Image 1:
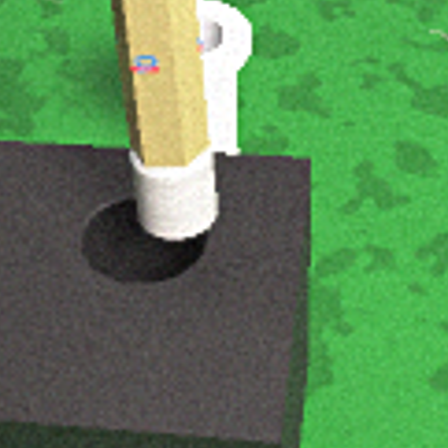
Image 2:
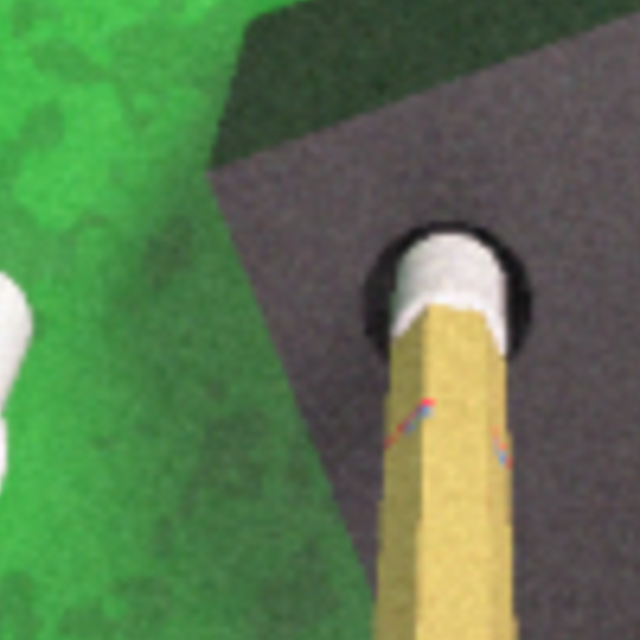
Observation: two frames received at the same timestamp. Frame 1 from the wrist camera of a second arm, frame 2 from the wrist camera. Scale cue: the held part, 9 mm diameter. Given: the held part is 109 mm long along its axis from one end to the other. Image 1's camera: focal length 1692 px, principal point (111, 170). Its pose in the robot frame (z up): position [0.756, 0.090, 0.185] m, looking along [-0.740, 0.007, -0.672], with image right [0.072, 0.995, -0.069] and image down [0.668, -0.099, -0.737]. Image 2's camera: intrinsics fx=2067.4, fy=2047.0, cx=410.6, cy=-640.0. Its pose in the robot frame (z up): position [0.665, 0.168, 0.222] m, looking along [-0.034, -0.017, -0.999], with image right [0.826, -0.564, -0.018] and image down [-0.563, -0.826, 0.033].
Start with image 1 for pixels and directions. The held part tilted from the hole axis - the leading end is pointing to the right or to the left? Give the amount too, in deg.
Right, 2°
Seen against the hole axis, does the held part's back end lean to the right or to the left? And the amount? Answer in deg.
Left, 2°
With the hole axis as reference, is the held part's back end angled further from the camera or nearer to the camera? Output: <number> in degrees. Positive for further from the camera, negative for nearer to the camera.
2
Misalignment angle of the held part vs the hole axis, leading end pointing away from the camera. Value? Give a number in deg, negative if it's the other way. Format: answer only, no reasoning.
-2
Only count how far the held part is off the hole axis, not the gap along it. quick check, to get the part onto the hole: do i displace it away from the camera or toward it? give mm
away from the camera, 3 mm
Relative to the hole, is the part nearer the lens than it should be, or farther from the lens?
Nearer
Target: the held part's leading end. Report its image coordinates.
(178, 218)
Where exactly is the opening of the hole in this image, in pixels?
(143, 236)
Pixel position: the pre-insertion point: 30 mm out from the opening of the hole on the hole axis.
(127, 33)
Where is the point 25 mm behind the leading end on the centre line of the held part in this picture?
(158, 40)
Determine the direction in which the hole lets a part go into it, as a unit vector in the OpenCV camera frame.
[0.07, 0.74, 0.67]
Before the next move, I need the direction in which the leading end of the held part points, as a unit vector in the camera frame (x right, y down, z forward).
[0.11, 0.76, 0.65]
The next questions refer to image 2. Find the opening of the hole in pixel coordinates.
(448, 306)
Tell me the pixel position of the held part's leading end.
(449, 279)
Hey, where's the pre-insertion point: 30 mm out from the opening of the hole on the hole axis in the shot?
(448, 509)
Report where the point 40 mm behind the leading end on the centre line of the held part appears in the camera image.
(445, 604)
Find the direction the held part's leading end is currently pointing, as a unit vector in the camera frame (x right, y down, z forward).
[0.03, -0.08, 1.00]
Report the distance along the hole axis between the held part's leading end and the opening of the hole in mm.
5 mm
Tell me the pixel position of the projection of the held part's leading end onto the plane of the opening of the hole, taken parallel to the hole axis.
(449, 250)
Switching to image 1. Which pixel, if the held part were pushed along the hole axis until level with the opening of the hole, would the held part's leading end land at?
(180, 250)
